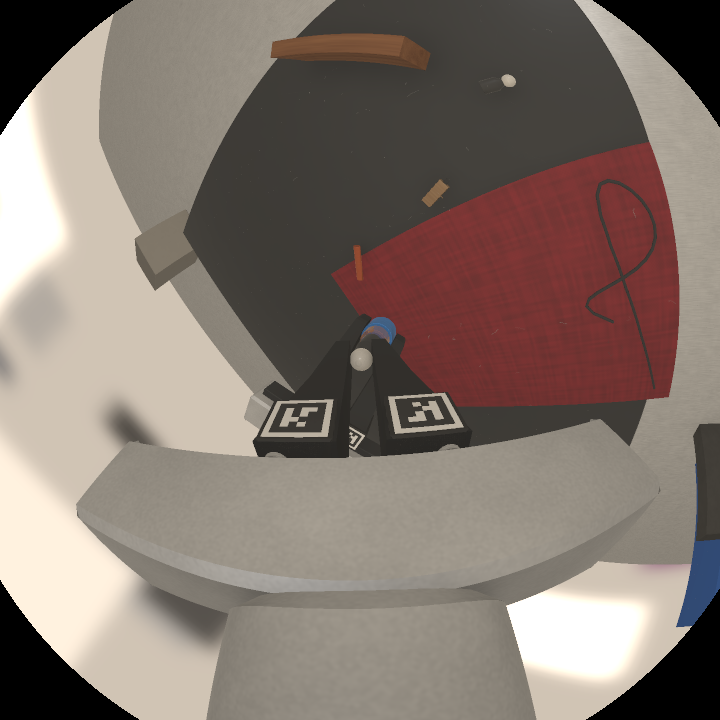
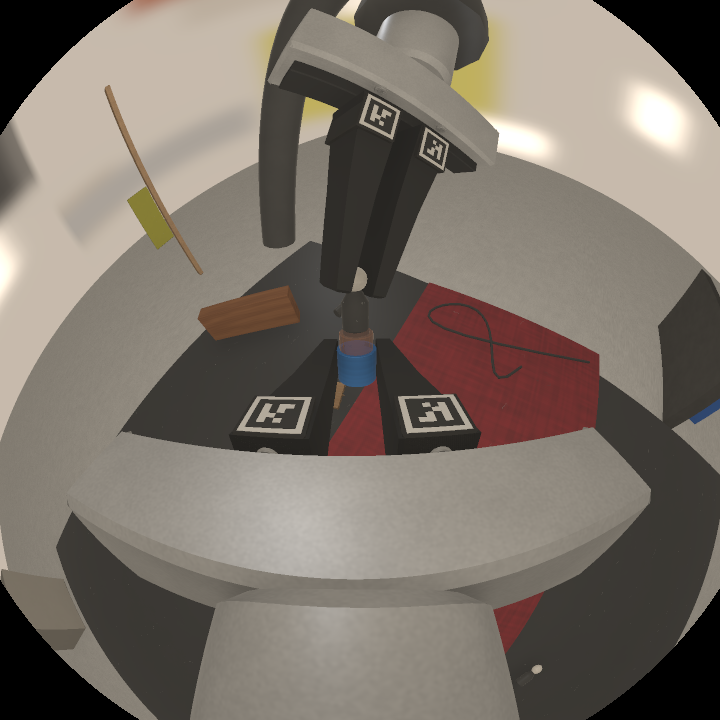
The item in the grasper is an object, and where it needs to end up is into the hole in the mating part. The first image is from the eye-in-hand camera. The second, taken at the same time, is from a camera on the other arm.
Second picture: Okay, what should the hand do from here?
It's lined up and straight, so push it straight in.
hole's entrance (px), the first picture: [373, 342]
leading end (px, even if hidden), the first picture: [372, 343]
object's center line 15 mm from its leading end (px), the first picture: [365, 353]
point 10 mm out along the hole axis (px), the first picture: [368, 349]
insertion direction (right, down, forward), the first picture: [0.27, -0.38, 0.89]
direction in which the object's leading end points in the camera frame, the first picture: [0.27, -0.38, 0.89]
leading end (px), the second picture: [355, 328]
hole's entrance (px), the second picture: [356, 331]
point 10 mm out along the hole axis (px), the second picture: [355, 310]
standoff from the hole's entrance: 1.6 mm
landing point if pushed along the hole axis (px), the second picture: [355, 331]
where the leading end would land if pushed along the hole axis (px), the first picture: [373, 342]
